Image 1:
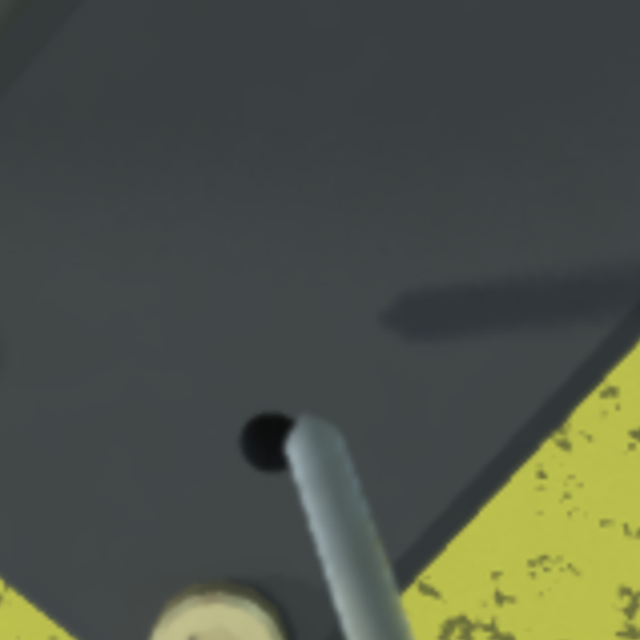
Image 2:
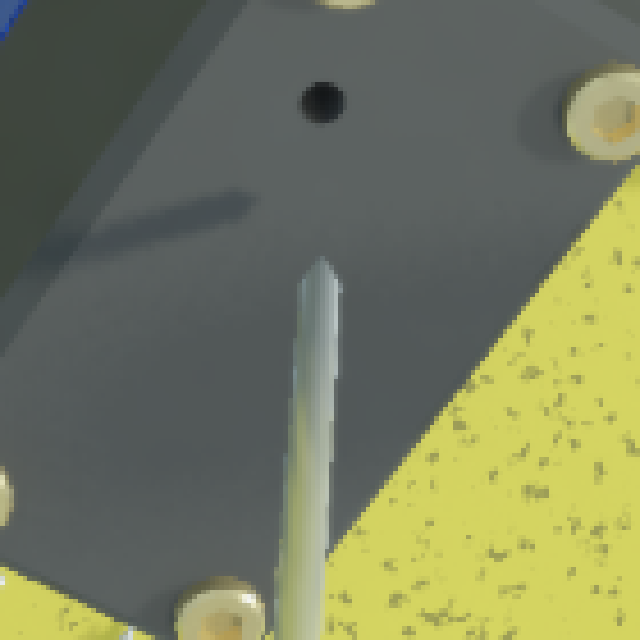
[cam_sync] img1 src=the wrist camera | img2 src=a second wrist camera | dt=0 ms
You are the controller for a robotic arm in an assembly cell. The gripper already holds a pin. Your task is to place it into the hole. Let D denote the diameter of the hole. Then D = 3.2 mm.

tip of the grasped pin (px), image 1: (305, 417)
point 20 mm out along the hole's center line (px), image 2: (371, 240)
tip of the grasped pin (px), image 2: (321, 259)
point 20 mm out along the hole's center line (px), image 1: (240, 594)
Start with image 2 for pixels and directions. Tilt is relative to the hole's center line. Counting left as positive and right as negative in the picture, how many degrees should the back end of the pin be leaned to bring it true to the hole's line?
-10°
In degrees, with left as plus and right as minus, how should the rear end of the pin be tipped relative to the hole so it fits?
-10°
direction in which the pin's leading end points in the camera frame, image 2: [0.11, -0.49, 0.86]
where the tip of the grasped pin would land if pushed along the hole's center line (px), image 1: (320, 337)
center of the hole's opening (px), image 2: (322, 103)
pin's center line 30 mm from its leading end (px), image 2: (304, 512)
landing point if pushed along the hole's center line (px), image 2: (296, 179)
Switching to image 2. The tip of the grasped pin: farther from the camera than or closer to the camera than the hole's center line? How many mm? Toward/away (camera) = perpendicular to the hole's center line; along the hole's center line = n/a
farther, 5.0 mm
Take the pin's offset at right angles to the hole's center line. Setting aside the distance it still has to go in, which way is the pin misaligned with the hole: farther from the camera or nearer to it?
Farther
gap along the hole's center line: 11.7 mm
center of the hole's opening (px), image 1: (272, 442)
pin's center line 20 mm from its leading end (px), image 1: (363, 586)
